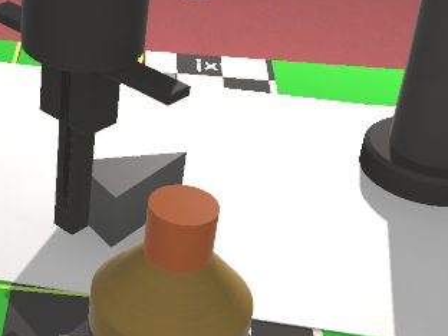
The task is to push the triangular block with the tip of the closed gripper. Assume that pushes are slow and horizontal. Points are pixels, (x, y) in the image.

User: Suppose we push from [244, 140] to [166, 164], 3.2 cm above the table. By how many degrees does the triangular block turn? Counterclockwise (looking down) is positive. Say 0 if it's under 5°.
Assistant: 0
